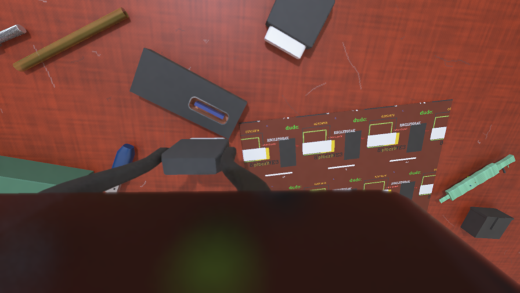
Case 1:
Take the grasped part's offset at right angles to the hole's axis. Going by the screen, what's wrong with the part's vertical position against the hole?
It's low
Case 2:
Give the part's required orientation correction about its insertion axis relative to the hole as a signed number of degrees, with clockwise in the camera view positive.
29°
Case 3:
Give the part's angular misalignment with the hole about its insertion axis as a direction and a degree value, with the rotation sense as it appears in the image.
anticlockwise 29 deg
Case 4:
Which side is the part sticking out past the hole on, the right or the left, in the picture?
left
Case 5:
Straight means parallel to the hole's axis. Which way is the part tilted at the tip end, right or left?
Right
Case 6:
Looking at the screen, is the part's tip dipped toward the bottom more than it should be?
Yes
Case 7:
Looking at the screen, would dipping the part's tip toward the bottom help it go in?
No
